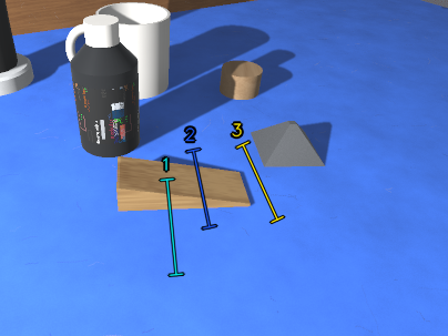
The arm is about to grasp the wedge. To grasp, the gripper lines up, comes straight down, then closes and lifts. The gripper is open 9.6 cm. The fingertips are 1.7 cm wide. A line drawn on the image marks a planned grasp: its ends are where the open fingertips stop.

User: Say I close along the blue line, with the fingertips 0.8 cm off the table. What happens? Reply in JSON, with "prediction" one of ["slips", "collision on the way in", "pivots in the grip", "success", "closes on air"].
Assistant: {"prediction": "success"}
